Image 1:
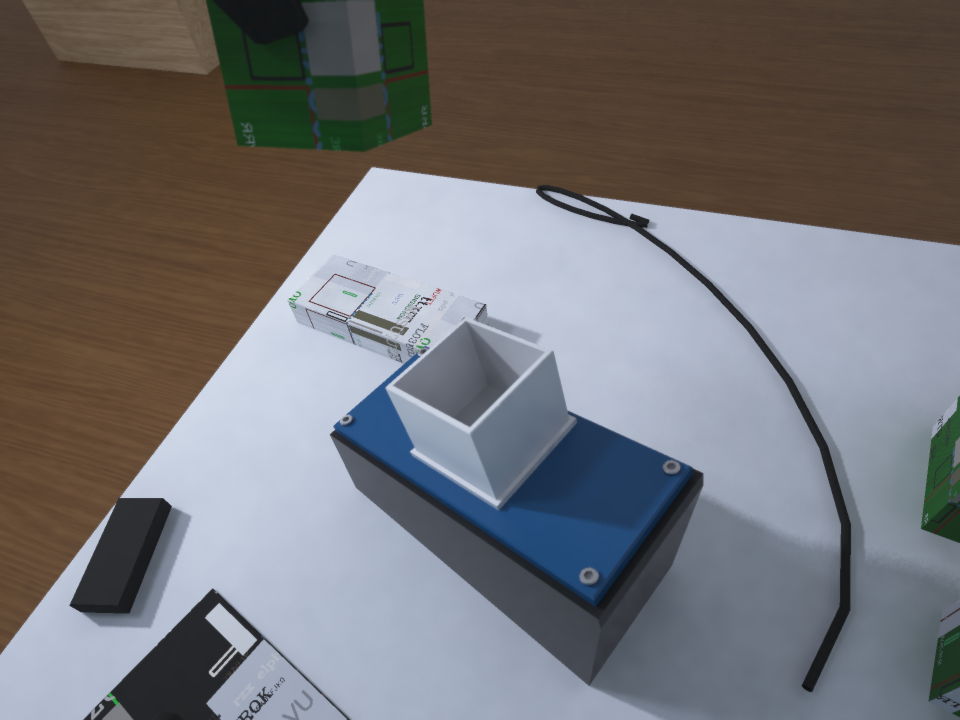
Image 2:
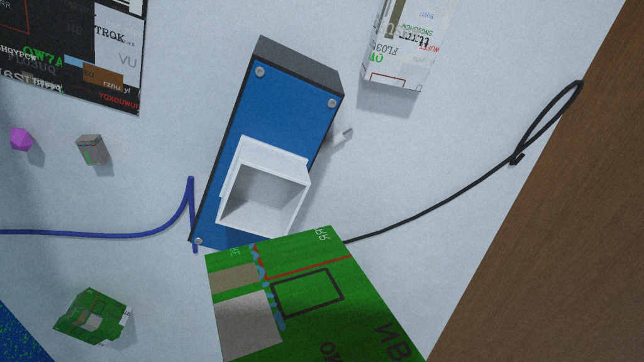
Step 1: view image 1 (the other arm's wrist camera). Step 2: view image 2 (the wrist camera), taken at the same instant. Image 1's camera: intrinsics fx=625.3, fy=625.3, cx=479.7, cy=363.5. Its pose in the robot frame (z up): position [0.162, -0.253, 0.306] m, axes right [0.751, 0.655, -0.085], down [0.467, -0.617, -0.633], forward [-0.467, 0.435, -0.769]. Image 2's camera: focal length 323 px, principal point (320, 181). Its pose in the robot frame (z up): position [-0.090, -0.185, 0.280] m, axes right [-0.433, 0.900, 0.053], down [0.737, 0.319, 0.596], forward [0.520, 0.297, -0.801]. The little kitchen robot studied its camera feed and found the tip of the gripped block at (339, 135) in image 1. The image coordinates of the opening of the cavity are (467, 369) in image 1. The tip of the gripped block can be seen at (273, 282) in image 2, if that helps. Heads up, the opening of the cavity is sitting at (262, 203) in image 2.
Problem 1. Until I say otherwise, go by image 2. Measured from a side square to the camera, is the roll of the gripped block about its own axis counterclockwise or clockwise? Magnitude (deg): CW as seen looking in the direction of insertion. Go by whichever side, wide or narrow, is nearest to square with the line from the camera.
13° clockwise

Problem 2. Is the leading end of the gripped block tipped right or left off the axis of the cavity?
Left

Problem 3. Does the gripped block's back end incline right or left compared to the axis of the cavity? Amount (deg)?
16° right

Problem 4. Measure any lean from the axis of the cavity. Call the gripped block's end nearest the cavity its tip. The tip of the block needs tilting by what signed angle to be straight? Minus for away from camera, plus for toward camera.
-7°

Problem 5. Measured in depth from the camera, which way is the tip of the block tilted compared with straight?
Toward the camera

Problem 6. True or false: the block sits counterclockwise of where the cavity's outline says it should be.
True.

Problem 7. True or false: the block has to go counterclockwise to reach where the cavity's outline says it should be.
False.

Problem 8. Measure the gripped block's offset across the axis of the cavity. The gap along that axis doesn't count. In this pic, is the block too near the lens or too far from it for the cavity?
Too near
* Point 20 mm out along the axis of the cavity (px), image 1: (453, 330)
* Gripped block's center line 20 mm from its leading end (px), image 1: (329, 63)
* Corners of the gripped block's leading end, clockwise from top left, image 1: (237, 145), (320, 121), (432, 125), (364, 151)
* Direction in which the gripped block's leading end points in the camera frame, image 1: [0.03, 0.87, 0.50]
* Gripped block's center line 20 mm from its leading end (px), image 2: (291, 329)
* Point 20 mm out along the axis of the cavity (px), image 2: (262, 220)
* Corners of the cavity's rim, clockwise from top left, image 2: (241, 163), (306, 186), (281, 239), (219, 221)
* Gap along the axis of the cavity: 93.9 mm
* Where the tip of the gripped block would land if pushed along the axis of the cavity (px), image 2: (270, 177)
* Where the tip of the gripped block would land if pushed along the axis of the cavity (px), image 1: (430, 356)

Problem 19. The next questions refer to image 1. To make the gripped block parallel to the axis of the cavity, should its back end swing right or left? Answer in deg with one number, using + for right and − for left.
-15
